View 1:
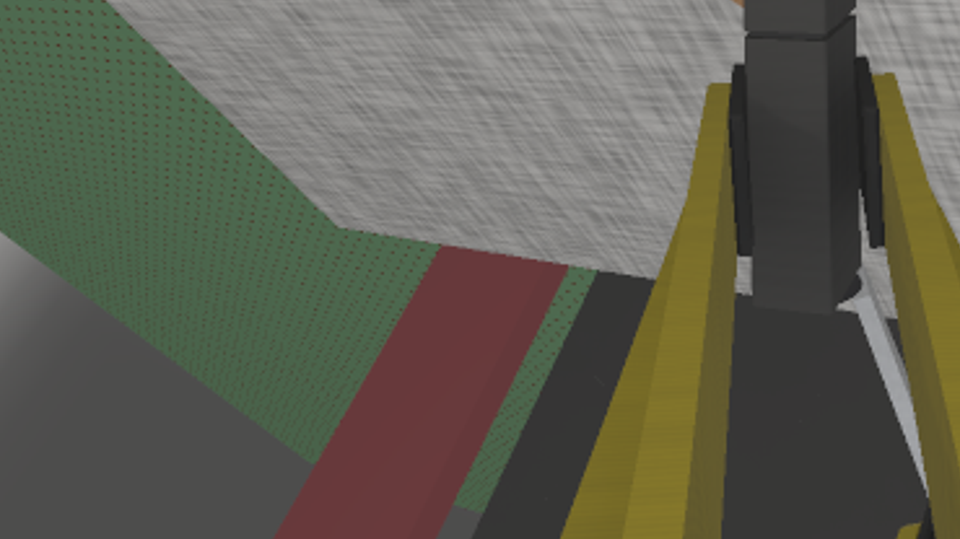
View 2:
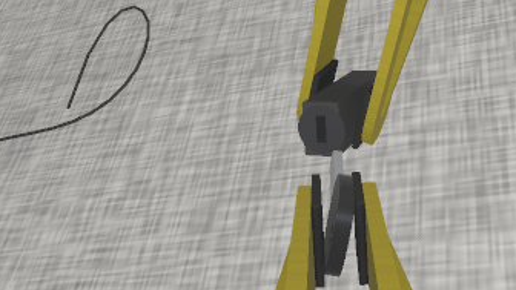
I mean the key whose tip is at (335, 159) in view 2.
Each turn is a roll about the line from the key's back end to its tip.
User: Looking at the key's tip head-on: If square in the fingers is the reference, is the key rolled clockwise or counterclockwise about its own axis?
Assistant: Counterclockwise
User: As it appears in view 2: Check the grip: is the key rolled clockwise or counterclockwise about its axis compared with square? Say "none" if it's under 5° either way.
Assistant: Clockwise
